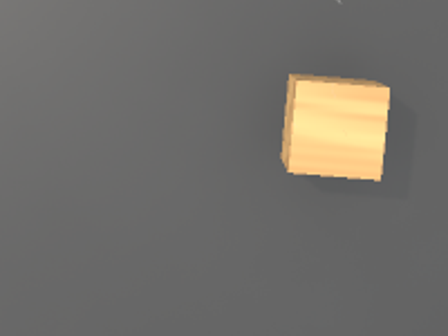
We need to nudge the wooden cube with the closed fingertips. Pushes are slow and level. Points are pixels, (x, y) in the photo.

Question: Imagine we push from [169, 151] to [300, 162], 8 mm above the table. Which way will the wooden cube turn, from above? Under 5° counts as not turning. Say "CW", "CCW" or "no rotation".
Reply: CCW
